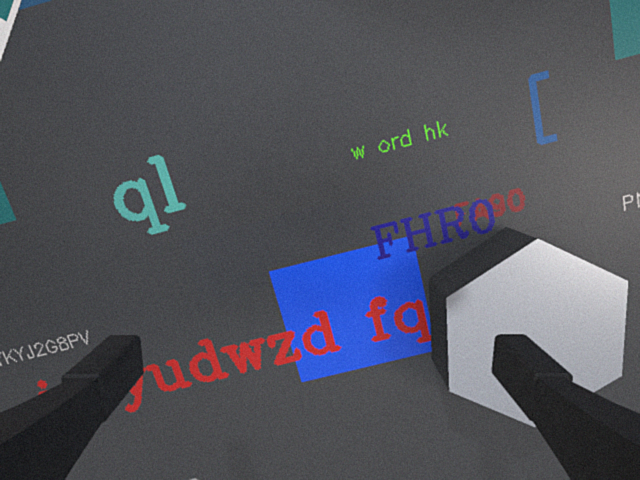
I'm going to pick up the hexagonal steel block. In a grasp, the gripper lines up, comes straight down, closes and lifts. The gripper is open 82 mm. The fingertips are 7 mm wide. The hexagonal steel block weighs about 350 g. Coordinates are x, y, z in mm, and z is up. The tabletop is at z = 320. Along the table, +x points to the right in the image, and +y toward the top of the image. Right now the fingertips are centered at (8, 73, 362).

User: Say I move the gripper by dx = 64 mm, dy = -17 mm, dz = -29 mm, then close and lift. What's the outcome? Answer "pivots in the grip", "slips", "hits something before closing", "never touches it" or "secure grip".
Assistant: secure grip
